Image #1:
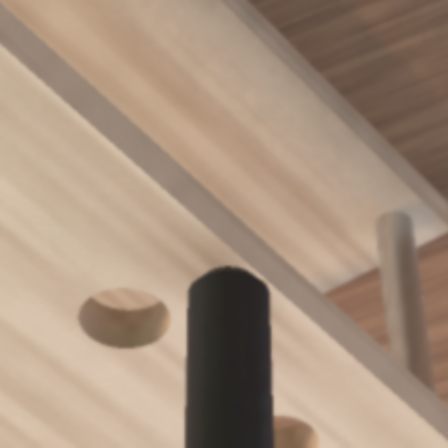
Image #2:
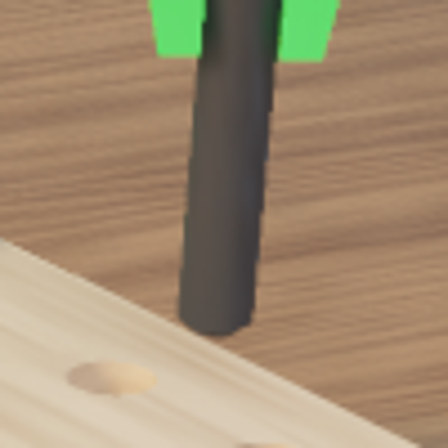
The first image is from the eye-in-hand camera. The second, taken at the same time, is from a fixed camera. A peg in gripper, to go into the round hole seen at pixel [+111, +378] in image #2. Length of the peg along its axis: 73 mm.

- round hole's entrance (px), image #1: [124, 318]
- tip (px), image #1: [228, 281]
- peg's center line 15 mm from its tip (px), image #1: [229, 436]
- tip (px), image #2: [214, 325]
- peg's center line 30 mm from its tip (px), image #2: [236, 63]
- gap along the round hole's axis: 3 mm
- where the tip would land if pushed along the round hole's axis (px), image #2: [212, 349]
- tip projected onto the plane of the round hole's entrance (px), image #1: [228, 258]
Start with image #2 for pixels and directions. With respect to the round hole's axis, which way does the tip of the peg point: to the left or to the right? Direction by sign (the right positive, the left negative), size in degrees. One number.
0
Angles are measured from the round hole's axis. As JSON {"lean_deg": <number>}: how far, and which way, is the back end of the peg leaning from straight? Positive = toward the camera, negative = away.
{"lean_deg": 7}
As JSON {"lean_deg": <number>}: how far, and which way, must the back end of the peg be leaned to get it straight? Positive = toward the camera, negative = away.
{"lean_deg": -7}
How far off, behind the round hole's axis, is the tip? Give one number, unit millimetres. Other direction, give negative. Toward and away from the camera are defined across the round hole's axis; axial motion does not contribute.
+10
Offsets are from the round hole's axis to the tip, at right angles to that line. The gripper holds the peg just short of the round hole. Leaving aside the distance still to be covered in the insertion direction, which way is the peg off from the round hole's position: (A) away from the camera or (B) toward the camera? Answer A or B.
A
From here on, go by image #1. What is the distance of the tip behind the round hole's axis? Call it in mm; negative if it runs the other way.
-10
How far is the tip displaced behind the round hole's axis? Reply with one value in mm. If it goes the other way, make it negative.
-10
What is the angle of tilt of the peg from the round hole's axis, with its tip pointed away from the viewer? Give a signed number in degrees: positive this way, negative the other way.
-7
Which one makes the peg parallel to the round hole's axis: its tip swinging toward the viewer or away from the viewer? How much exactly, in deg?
away, 7 degrees
